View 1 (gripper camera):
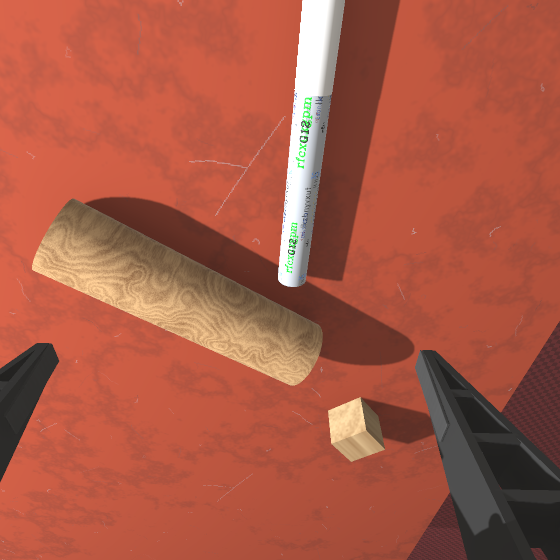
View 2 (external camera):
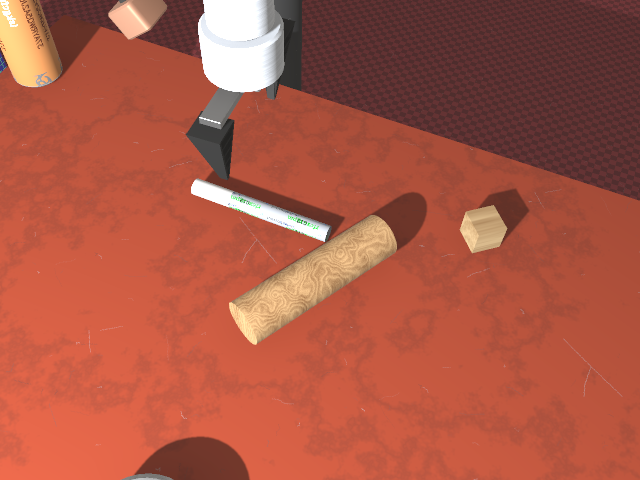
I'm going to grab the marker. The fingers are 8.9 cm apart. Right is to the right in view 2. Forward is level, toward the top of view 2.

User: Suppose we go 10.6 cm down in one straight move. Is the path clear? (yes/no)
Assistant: yes
